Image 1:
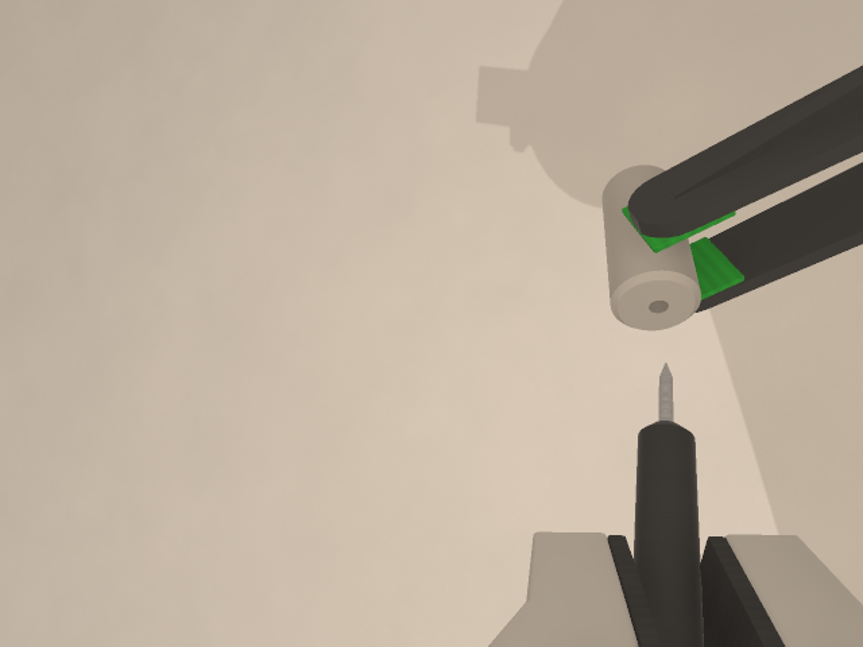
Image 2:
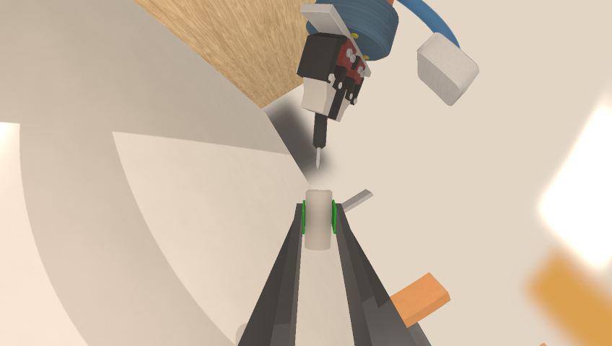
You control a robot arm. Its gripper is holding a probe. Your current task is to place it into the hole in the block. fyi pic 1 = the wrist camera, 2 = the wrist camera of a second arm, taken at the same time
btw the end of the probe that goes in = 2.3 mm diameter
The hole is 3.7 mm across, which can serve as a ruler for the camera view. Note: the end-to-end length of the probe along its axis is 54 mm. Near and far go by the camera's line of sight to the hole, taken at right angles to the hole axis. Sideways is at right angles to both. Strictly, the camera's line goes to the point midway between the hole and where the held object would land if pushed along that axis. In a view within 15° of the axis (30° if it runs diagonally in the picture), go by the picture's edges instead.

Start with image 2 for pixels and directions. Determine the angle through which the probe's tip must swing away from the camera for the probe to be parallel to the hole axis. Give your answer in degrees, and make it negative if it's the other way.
6.2

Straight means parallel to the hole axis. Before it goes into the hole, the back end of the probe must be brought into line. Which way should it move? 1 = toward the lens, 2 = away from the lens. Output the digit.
1

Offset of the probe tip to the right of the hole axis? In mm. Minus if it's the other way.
-1.3

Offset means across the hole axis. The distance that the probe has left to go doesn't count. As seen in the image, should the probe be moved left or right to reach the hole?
Right

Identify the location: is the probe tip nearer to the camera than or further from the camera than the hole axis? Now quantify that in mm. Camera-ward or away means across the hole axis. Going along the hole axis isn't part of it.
0.4 mm further

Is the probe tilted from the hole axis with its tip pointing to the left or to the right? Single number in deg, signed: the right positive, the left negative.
-2.9

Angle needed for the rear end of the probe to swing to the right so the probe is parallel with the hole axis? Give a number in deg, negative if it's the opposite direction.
-2.9
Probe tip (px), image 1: (665, 363)
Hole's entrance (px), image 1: (658, 306)
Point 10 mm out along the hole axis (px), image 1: (664, 345)
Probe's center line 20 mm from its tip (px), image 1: (666, 457)
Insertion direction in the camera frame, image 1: [0.14, -0.74, 0.65]
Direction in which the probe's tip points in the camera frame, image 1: [0.26, -0.72, 0.64]
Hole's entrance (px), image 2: (318, 189)
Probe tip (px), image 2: (317, 169)
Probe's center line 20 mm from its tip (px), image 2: (319, 140)
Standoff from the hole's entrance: 13.3 mm
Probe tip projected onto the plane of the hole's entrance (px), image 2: (316, 189)
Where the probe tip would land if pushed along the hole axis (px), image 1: (657, 311)

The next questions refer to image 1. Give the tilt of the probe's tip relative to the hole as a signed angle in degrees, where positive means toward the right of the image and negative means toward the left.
+6.3°

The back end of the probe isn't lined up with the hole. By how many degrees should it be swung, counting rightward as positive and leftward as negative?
+6.3°
